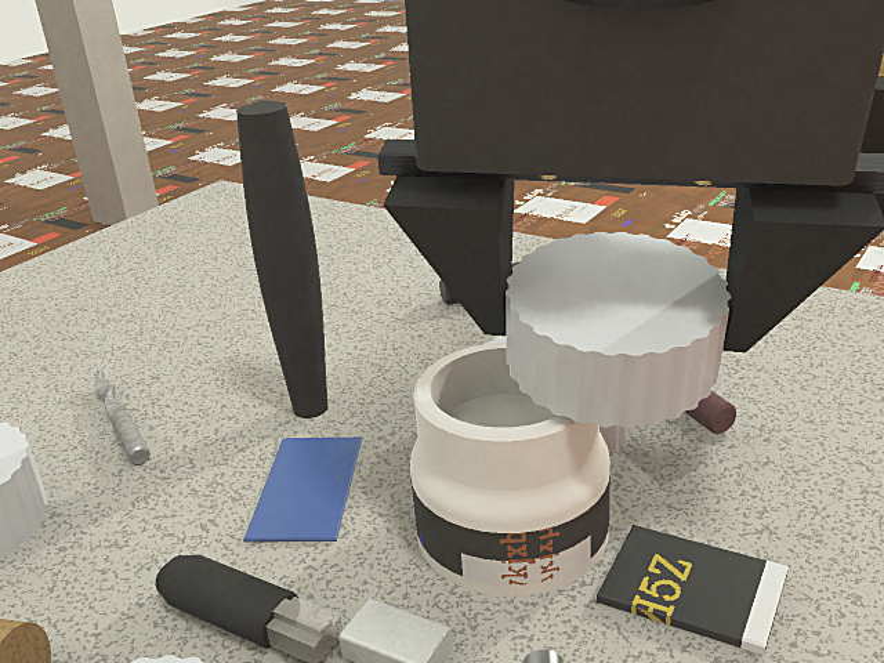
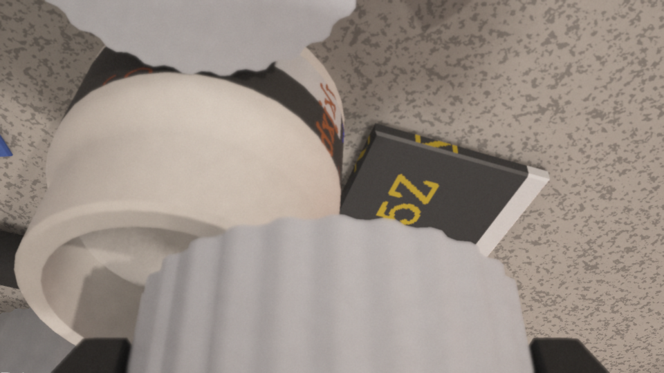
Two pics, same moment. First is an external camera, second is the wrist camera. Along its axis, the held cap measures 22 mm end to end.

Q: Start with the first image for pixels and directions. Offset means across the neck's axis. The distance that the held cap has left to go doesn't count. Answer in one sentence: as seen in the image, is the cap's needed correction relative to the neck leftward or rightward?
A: Its needed correction is leftward.
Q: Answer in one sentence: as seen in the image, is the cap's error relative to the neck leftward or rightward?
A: Its error is rightward.
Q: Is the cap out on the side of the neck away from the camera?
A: Yes
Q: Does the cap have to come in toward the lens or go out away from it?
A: in
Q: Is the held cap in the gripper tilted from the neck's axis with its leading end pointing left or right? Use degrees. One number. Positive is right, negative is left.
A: -2
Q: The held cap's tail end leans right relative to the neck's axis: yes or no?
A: Yes
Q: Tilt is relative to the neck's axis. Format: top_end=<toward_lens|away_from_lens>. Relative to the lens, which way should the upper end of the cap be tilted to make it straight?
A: top_end=away_from_lens
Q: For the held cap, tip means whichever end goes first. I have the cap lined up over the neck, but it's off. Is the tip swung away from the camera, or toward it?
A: Away from the camera.
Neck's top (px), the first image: [505, 384]
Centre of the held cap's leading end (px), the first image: [610, 357]
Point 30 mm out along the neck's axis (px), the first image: [501, 283]
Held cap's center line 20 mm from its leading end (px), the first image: [615, 294]
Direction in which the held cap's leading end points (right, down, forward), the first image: [0.06, 0.80, 0.59]
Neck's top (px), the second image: [167, 307]
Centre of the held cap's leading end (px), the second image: [330, 317]
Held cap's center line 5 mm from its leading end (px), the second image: [330, 348]
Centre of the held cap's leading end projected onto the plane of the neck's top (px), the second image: [332, 287]
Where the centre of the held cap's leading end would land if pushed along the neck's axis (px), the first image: [610, 374]
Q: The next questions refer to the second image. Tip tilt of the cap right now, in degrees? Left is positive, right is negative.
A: +4°
